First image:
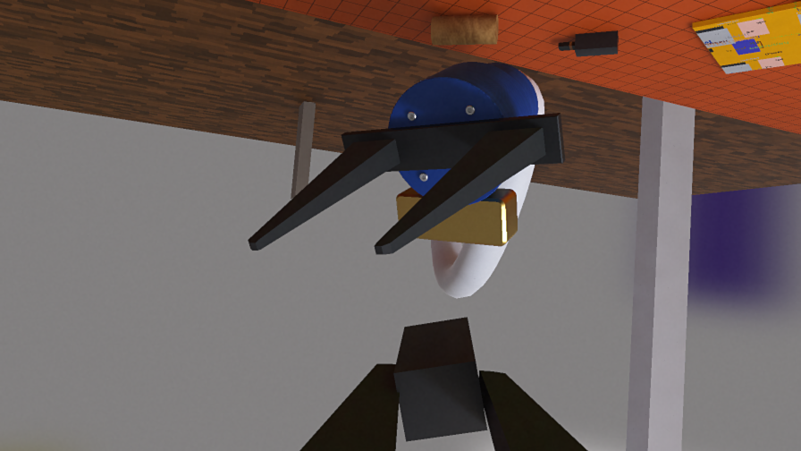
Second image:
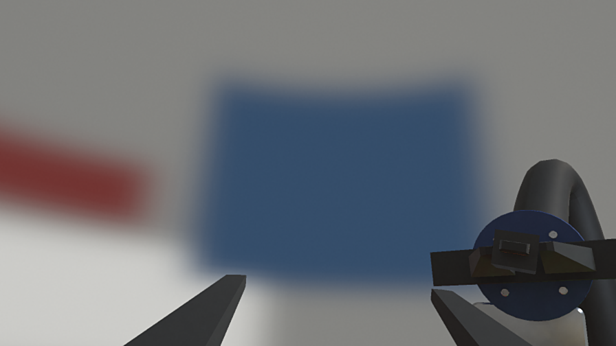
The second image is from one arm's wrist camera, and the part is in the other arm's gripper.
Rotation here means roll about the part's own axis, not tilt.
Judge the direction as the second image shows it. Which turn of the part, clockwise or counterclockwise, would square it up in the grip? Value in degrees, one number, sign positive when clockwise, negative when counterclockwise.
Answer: -14
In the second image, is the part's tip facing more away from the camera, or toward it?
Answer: Toward
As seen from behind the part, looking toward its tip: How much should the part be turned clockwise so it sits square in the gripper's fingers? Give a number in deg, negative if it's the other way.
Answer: 14
